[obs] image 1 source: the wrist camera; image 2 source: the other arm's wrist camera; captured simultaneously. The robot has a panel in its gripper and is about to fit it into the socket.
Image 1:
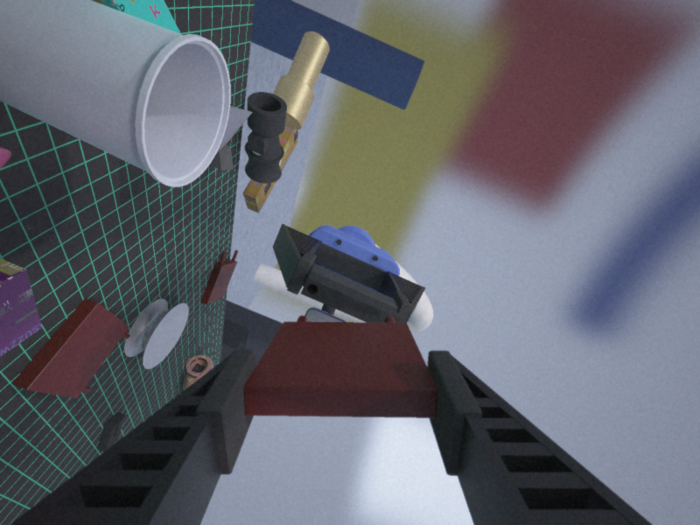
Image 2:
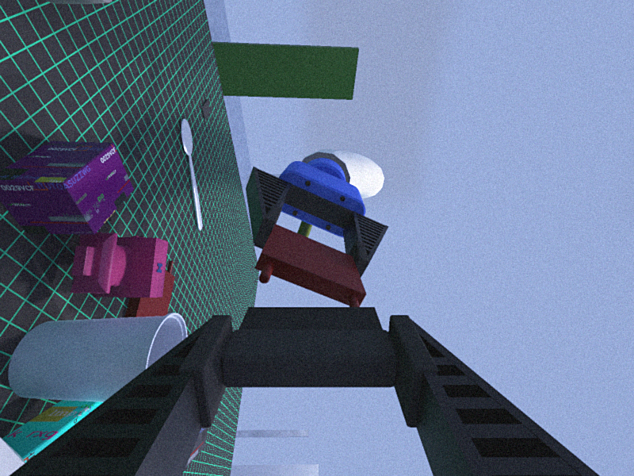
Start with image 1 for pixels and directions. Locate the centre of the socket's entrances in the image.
[351, 306]

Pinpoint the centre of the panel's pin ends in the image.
[346, 319]

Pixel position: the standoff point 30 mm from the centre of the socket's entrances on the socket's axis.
[351, 328]

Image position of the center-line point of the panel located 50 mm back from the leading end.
[342, 370]

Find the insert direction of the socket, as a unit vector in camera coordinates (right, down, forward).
[0.00, -0.17, 0.99]

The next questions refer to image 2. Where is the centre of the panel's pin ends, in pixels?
[311, 298]

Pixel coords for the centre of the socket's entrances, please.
[311, 316]

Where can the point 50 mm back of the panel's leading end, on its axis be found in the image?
[311, 256]

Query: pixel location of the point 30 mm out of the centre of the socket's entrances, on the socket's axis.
[312, 283]

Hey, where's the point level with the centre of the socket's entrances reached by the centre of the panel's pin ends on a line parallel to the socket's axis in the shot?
[311, 303]

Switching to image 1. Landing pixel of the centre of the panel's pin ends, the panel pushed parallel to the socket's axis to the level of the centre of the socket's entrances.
[346, 316]

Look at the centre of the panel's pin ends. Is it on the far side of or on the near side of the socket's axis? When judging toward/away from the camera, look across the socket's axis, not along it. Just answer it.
Far side

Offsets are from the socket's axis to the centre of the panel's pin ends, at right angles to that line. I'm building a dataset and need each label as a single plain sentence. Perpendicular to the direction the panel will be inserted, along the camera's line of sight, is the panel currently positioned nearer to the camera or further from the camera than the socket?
It is positioned further from the camera.

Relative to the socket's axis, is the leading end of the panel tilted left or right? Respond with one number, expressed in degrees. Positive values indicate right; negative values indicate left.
1

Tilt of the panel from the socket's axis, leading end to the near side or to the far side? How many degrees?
0°

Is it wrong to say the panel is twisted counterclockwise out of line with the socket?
No

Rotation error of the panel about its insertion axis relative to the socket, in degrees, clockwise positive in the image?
-24

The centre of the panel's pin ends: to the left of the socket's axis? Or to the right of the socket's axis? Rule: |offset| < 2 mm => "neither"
Left

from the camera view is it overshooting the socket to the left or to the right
to the left
